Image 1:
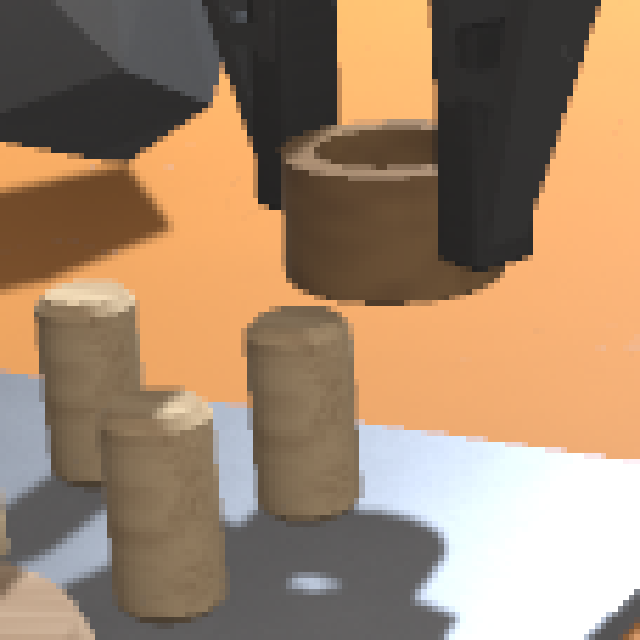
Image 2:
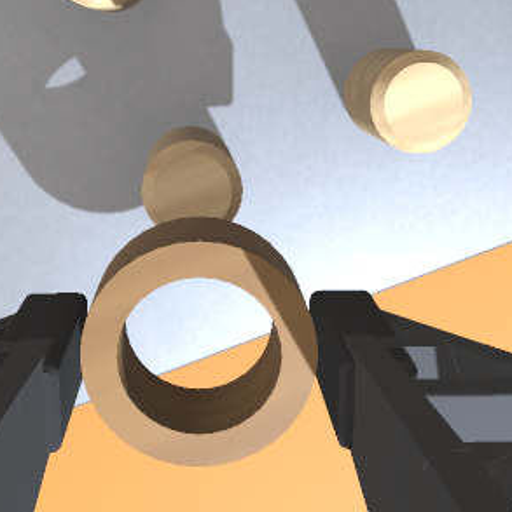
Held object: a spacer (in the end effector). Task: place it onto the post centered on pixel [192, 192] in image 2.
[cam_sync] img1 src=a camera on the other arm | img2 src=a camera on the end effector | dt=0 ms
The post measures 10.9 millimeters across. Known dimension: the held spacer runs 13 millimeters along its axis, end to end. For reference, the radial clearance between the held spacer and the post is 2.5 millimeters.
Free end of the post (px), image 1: (296, 317)
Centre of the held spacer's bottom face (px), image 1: (395, 271)
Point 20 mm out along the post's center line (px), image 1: (282, 122)
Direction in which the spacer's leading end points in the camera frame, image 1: [0.06, 0.94, 0.34]
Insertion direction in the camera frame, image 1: [0.08, 0.94, 0.33]
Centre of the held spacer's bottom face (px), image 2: (199, 319)
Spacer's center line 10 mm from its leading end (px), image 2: (199, 347)
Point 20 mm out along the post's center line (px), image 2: (195, 225)
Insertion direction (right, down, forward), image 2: [-0.04, -0.25, 0.97]
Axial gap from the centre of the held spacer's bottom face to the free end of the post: 1.4 mm
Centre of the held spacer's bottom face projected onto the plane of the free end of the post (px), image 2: (198, 316)
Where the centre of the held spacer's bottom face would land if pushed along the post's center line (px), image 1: (396, 284)
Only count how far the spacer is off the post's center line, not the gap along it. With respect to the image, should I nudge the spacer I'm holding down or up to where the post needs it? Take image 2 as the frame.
up
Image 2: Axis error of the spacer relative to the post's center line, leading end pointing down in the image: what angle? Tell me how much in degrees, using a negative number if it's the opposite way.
-1
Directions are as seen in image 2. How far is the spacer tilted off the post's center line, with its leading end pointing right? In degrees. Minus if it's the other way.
1
